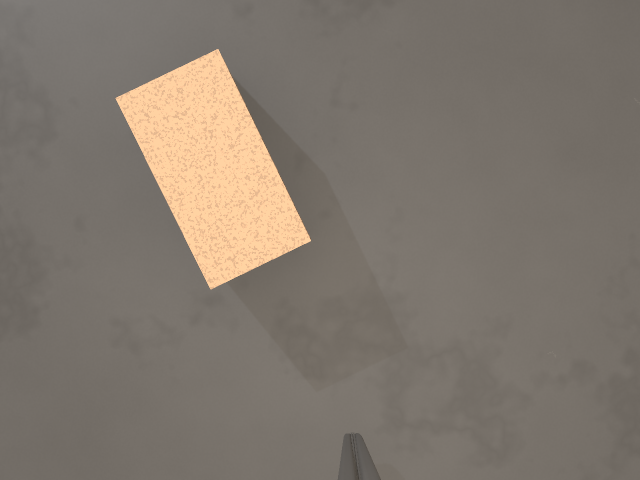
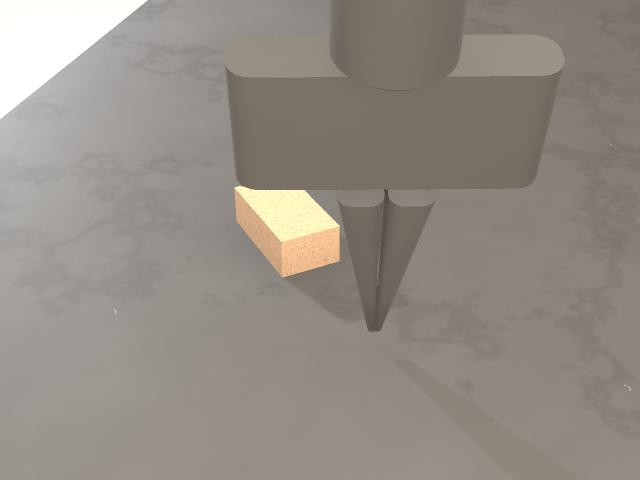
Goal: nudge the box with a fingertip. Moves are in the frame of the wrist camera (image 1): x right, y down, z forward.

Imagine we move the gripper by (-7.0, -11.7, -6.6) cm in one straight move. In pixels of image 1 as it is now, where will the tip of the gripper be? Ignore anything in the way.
(51, 37)

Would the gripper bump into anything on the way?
No
